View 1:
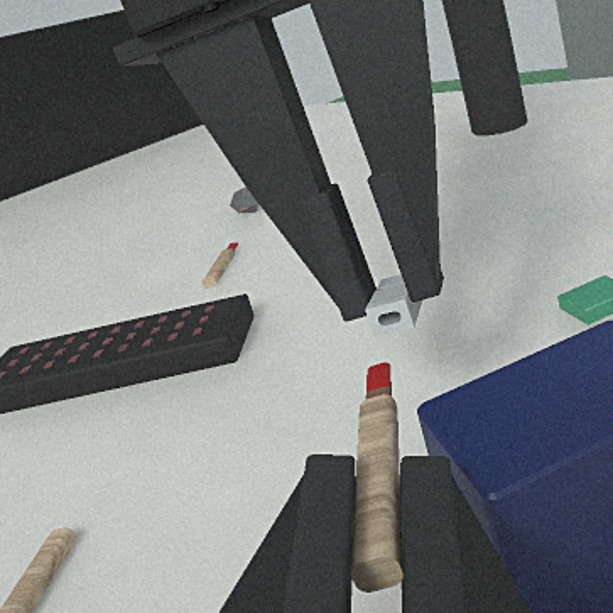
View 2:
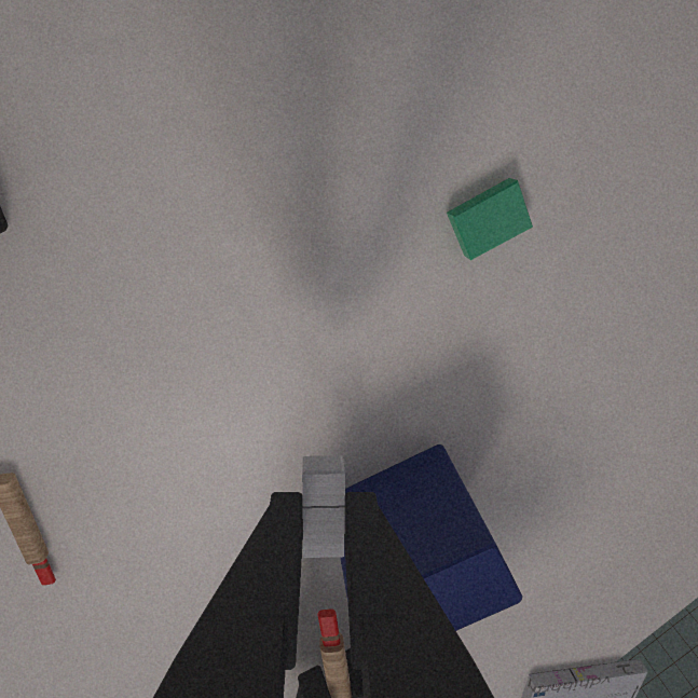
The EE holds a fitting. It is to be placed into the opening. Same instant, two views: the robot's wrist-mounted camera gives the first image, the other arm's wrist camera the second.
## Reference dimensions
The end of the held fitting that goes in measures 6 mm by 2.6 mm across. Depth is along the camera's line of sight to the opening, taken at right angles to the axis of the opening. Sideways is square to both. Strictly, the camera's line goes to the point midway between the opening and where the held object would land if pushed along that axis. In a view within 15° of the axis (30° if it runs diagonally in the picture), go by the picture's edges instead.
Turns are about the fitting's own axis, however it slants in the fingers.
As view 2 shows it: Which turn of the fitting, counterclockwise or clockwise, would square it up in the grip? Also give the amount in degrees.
20° counterclockwise

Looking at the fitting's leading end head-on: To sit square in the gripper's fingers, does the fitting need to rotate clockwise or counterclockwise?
Counterclockwise
